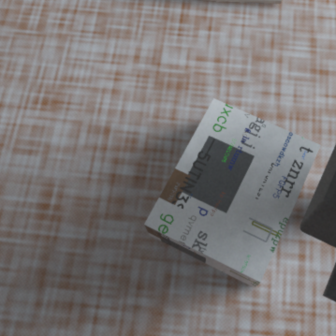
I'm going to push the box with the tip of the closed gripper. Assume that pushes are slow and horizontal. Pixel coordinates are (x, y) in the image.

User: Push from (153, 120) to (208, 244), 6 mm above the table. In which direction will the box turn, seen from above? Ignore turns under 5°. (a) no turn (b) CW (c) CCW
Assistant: c
